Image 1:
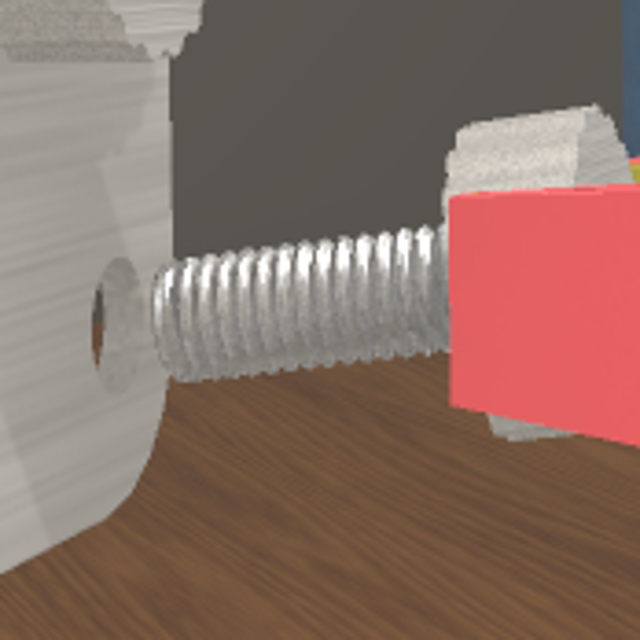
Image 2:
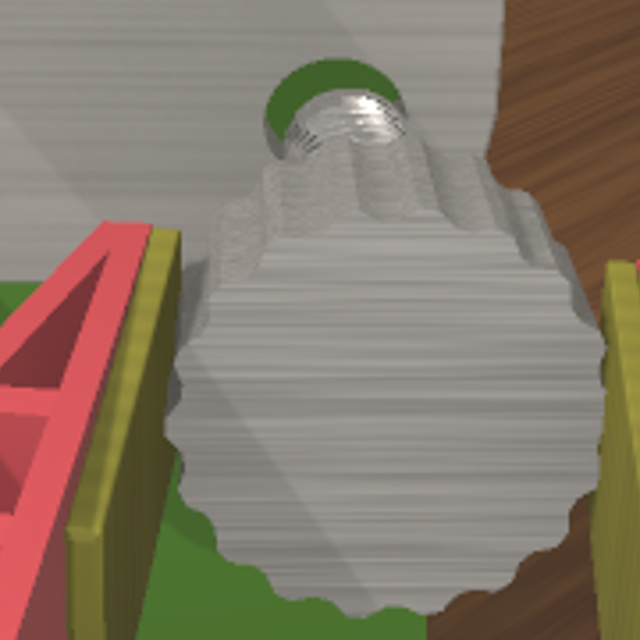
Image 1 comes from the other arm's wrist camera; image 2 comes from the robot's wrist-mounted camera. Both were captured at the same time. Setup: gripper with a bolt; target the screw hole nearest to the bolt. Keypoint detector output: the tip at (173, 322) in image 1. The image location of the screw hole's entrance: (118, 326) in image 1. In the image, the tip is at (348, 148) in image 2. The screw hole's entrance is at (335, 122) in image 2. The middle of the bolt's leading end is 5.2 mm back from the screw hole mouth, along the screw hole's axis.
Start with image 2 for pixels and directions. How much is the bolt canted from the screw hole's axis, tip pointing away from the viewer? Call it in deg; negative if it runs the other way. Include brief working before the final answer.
If it were straight, the bolt would be seen about 32° from end-on
It's seen about 23° from end-on
Its rear end leans 32 - 23 = 9° toward the viewer, so its tip points away from the viewer
Answer: 9

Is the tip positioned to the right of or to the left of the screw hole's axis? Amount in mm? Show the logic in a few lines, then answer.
Tip at (348, 148), screw hole at (335, 122)
Gap along the axis ≈ 5.2 mm
Pushed straight in, it lands at (345, 118)
Its miss has a component of 10.1 px to the right
Scale that way ≈ 10.94 px/mm
Offset = 10.1 / 10.94 = 0.9 mm
Answer: Right, 0.9 mm

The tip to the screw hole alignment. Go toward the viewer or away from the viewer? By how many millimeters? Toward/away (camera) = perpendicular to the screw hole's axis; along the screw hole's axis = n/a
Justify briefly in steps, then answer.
Image 2: tip at (348, 148), screw hole at (335, 122)
Image 1: tip at (173, 322), screw hole at (118, 326)
Let g be the gap along the axis, d the offset away from image 2's camera, and s the offset to the right in image 2
s ≈ 0.9 mm
In image 2 it looks 2.4 mm out along the axis: 0.51 g + 0.86 d = 2.4
In image 1 it looks 5.1 mm out along the axis: 0.93 g + 0.1 d + 0.36 s = 5.1
Solving: g = 5.2 mm, d = -0.3 mm
Answer: Away, 0.3 mm

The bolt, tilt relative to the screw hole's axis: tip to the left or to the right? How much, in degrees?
Left, 1°
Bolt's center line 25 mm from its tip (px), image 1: (427, 289)
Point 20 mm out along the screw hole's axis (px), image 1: (321, 332)
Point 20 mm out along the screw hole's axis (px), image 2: (348, 251)
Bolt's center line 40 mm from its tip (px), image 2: (388, 395)
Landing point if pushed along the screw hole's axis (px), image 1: (122, 320)

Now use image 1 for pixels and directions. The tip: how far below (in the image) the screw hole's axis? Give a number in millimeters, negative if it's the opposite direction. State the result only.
-0.5
